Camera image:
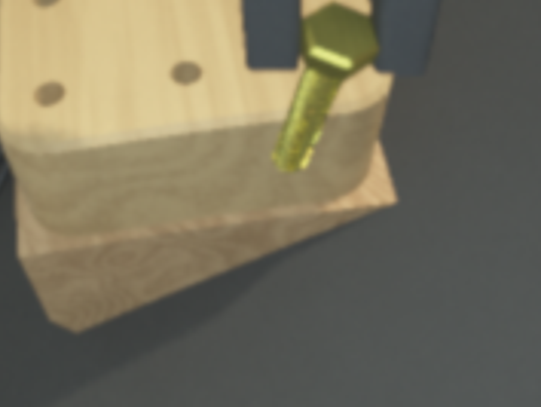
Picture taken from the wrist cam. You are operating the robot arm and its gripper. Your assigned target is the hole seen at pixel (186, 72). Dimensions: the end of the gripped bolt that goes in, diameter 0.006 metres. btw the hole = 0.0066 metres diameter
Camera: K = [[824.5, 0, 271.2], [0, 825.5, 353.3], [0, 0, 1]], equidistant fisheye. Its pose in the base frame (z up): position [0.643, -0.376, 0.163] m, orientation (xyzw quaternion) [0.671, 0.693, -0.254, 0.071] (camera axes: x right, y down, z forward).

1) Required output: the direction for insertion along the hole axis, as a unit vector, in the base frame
[0.14, -0.45, -0.88]
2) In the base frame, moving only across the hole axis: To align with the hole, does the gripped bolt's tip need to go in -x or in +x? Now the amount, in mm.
25.6 mm -x
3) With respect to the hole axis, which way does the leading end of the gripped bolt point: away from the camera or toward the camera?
Away
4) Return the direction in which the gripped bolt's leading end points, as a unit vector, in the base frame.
[-0.02, -0.58, -0.82]
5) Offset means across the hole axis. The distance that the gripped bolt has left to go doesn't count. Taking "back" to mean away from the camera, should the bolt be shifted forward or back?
back
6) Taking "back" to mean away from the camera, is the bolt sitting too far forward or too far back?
too far forward
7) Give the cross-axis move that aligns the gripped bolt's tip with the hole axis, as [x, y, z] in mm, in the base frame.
[-25.6, -21.1, 6.8]
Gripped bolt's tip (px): [289, 157]
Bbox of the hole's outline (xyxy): [169, 60, 202, 85]
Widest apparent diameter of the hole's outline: 33 px
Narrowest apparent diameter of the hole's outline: 24 px
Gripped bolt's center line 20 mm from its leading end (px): [312, 100]
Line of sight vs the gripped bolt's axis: 27°
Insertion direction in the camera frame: [-0.03, 0.37, 0.93]
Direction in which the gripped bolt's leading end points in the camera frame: [-0.15, 0.20, 0.97]
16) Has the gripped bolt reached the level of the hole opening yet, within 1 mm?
No
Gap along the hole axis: 9.7 mm
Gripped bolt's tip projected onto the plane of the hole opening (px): [286, 189]
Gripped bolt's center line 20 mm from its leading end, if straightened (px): [295, 80]
